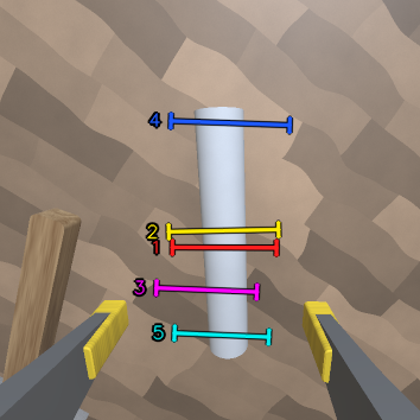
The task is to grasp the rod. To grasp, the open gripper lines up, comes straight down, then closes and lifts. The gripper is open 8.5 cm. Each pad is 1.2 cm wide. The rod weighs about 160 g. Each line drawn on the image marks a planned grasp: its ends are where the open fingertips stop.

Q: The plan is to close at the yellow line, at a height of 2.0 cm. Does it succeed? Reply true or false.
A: true
